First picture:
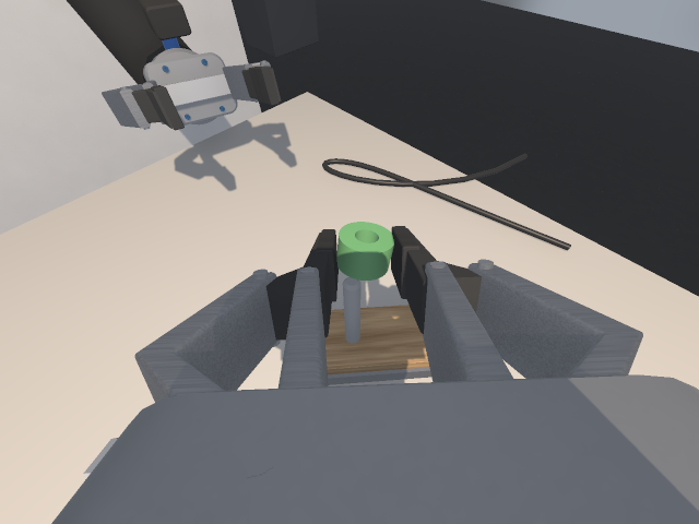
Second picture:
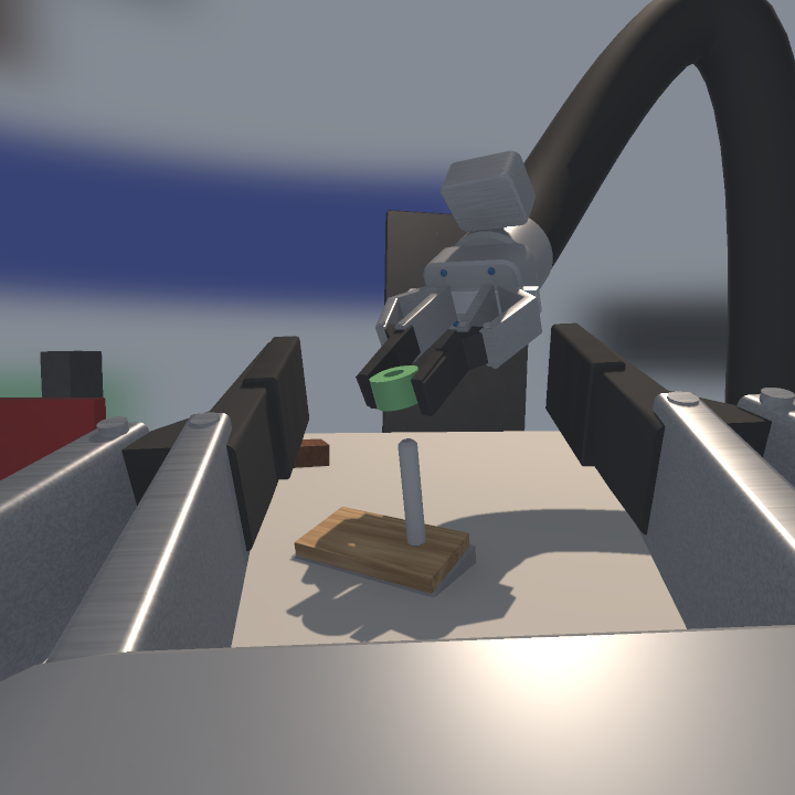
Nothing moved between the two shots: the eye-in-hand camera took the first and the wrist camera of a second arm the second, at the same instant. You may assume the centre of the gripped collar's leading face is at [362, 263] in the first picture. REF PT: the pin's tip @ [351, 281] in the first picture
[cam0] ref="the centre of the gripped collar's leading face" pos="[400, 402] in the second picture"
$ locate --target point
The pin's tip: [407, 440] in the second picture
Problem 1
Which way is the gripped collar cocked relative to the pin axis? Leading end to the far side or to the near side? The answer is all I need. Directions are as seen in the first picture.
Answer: Near side
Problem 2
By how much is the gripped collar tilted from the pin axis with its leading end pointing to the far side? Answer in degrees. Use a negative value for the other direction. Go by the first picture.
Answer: -6
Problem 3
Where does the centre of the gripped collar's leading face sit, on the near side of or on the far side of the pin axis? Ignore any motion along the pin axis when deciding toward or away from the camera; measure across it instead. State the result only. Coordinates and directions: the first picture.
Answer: Near side
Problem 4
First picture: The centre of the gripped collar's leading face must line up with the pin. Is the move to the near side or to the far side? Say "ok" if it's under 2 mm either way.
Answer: Far side
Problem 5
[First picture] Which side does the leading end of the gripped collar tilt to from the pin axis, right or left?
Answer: Left
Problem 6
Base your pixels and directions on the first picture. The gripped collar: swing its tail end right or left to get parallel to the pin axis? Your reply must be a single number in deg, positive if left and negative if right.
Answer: 7
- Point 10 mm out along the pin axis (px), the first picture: [351, 269]
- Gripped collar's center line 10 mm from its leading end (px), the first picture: [365, 247]
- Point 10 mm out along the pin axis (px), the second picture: [405, 423]
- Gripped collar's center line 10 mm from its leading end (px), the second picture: [396, 384]
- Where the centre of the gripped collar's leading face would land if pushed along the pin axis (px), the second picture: [404, 436]
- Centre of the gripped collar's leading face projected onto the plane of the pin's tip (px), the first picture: [361, 288]
